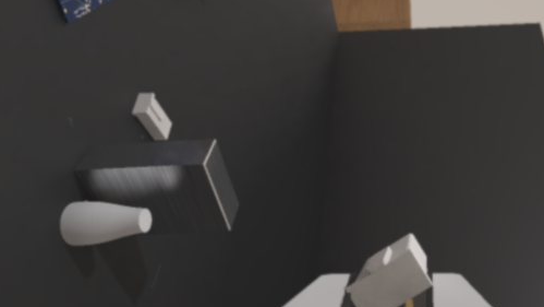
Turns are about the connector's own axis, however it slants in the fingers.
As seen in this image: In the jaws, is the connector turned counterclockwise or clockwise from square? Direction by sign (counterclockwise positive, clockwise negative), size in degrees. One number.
31
